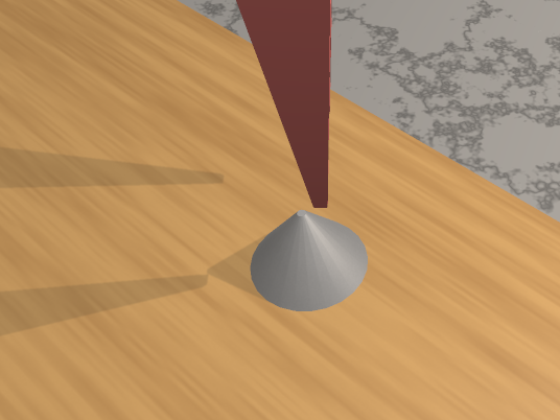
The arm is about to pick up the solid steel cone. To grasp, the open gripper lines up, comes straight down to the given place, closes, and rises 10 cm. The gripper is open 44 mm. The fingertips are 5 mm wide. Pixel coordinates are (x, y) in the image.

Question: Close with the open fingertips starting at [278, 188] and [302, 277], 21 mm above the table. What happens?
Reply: It slips out of the fingers as they lift.
